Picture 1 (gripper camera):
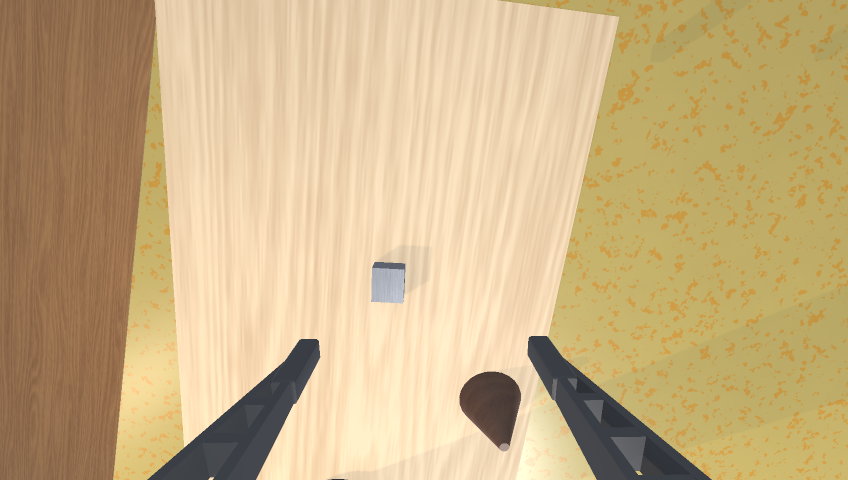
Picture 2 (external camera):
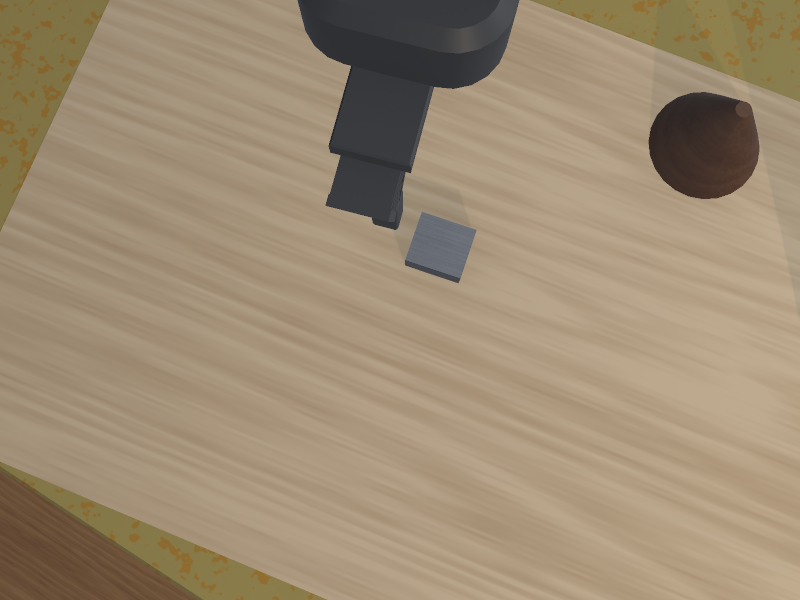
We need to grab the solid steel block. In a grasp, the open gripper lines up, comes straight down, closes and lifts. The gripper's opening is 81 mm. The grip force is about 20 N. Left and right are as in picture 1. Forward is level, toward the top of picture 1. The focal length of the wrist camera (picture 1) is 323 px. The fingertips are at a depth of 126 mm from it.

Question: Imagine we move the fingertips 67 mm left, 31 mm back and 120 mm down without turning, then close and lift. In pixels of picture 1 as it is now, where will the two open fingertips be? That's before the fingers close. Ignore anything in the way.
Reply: [284, 298] and [389, 297]

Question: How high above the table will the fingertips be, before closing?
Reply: 8 mm

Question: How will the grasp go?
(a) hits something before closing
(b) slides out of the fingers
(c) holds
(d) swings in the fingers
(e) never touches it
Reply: a

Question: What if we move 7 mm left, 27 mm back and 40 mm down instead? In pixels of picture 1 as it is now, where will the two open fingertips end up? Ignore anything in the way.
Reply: [333, 351] and [486, 349]

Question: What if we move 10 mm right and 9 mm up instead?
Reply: [339, 362] and [562, 359]

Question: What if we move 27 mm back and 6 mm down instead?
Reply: [328, 398] and [518, 395]

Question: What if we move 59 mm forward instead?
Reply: [307, 197] and [539, 194]

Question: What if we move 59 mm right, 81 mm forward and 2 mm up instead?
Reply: [480, 129] and [725, 126]

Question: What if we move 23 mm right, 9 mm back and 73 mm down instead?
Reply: [394, 296] and [524, 294]

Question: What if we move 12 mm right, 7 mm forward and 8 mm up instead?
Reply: [344, 342] and [568, 339]

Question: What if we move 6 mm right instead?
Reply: [336, 348] and [543, 345]
